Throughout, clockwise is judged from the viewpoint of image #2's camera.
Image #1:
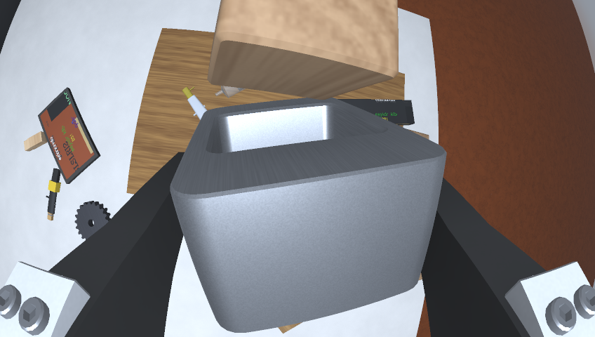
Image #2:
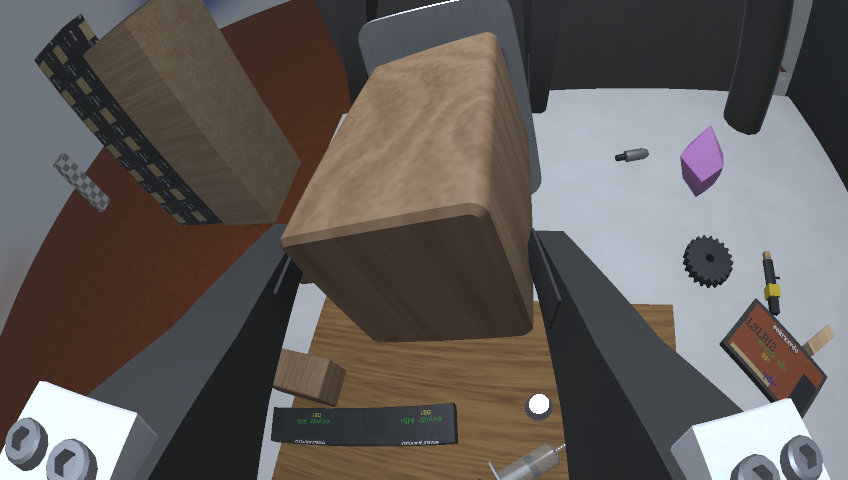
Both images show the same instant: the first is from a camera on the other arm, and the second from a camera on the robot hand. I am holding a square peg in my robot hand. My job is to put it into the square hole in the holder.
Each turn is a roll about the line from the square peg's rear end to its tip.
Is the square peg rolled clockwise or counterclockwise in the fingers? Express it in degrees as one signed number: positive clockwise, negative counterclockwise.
-25
